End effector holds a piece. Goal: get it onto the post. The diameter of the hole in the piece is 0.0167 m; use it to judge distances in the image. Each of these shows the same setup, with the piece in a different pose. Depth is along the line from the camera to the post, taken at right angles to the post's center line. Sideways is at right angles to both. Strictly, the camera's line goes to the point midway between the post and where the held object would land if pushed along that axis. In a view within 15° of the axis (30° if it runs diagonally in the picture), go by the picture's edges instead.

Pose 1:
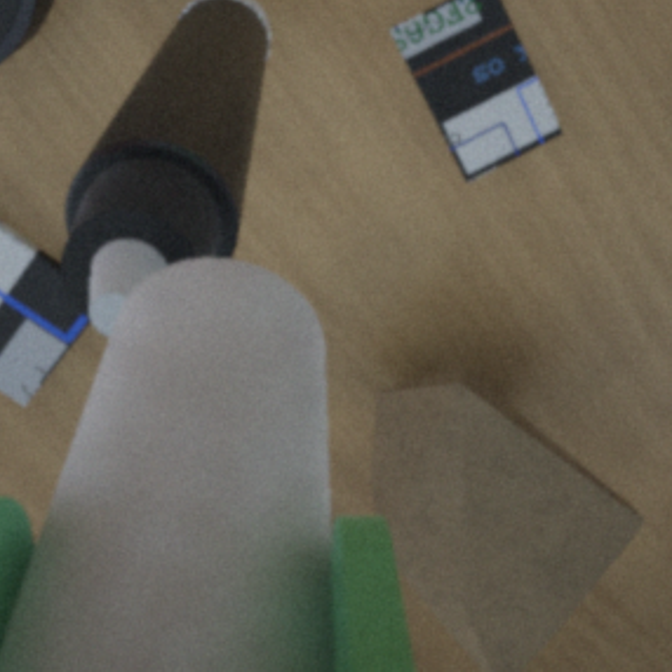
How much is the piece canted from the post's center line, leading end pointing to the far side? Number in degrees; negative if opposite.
-1.0

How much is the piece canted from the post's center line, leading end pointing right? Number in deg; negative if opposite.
0.0
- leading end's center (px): (219, 348)
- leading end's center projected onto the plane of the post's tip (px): (219, 346)

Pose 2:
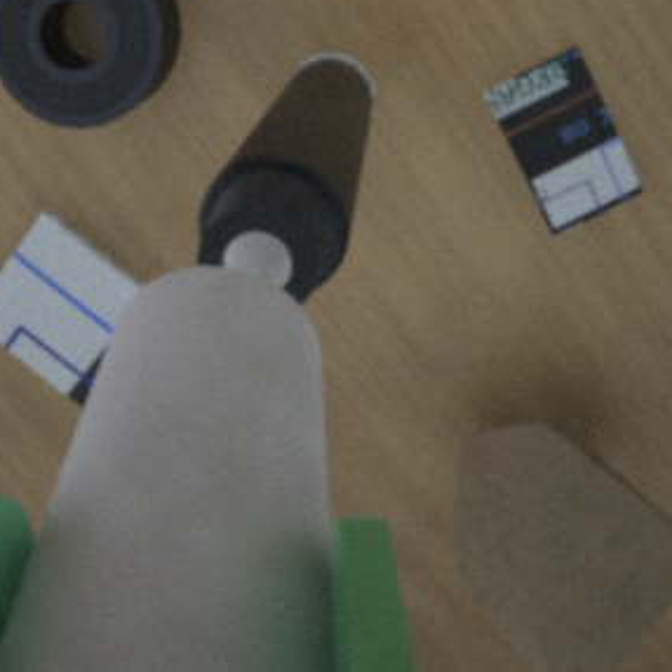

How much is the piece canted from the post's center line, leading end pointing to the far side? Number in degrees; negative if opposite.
-2.0

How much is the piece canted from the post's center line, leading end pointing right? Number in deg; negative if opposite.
-7.8
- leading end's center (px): (215, 357)
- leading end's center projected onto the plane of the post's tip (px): (245, 290)

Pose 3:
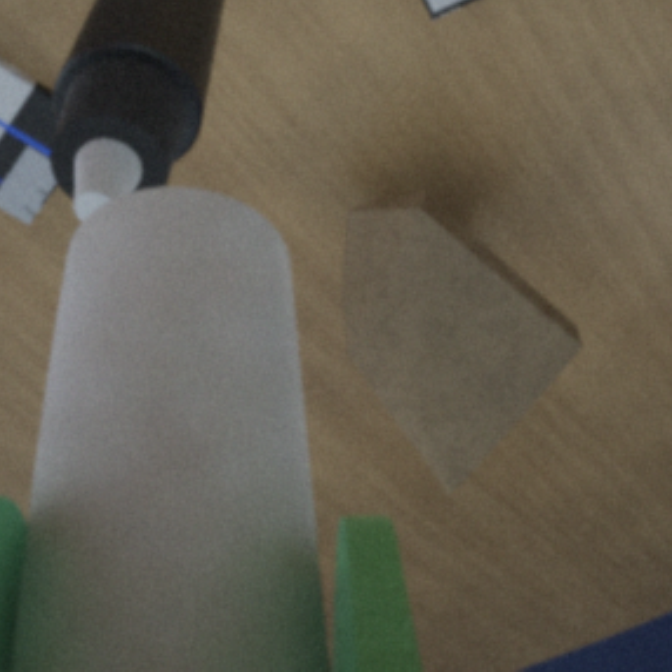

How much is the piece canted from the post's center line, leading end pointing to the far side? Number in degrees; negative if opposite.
-3.1

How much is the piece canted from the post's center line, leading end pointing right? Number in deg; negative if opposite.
-5.5
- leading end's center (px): (178, 268)
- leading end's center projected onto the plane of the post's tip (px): (200, 144)

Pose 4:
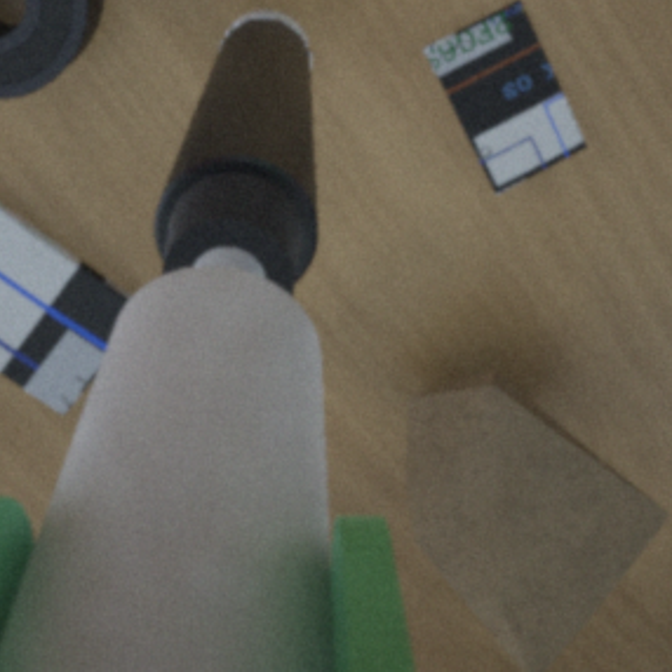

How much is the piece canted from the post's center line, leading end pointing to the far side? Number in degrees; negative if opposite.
0.0

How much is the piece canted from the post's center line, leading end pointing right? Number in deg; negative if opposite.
0.0
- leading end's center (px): (215, 357)
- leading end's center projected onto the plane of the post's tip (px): (222, 317)

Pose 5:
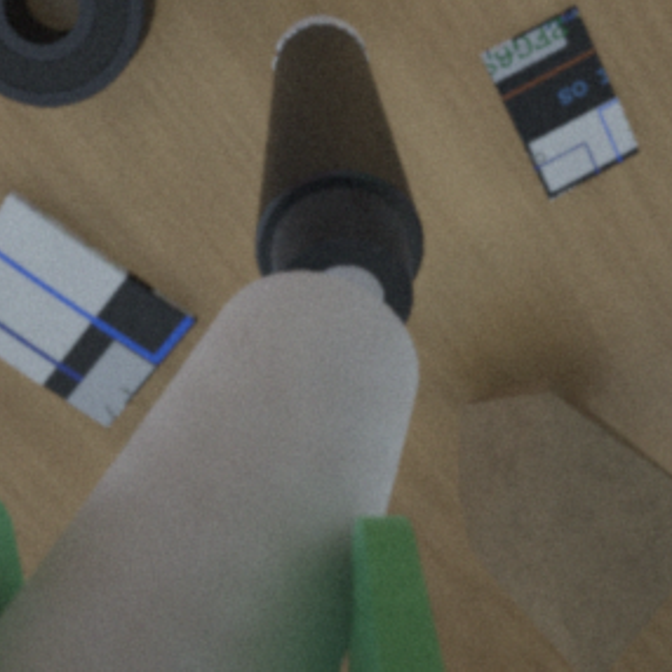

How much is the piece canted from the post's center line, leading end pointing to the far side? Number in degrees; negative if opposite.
1.1

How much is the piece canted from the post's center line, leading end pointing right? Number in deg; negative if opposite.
13.9
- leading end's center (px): (313, 364)
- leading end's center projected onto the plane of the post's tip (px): (312, 335)
